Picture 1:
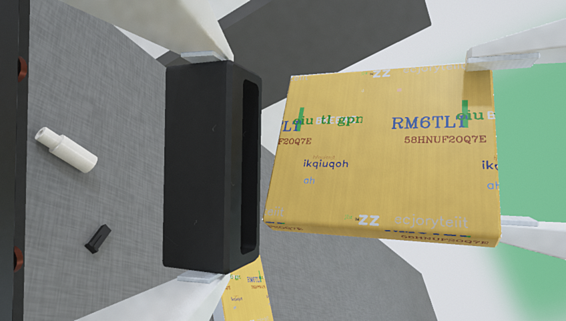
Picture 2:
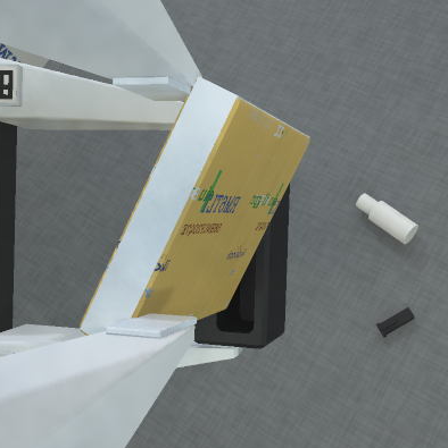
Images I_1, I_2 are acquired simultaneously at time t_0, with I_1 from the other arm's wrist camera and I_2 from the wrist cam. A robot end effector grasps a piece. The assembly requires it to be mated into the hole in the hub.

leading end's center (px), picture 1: [282, 149]
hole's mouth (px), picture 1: [250, 166]
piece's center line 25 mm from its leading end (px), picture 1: [333, 148]
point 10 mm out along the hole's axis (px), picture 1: [269, 167]
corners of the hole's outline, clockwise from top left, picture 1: [243, 77], [258, 85], [256, 249], [240, 256]
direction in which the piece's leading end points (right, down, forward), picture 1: [-0.93, -0.01, 0.37]
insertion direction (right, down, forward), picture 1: [-0.93, -0.01, 0.37]
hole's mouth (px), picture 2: [237, 238]
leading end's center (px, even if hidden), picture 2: [253, 218]
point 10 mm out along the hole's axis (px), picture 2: [229, 239]
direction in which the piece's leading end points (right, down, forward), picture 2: [0.25, -0.02, 0.97]
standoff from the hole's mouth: 12 mm
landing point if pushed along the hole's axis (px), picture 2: [261, 218]
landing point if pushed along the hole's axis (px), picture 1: [259, 149]
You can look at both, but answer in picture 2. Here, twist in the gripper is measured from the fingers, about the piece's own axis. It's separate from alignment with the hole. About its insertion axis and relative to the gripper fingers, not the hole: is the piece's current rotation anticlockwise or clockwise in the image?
clockwise
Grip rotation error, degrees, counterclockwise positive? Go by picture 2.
-25°
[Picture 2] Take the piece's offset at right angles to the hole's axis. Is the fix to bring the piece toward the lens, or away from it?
Away from the lens, 11 mm.
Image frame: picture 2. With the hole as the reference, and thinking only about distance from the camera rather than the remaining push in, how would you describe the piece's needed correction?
Further from the camera
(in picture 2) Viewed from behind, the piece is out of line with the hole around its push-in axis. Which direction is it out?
Clockwise
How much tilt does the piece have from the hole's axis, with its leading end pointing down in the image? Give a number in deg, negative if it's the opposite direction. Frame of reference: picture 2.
0
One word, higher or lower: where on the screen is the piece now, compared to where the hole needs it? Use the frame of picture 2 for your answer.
higher
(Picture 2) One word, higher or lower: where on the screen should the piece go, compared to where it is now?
lower
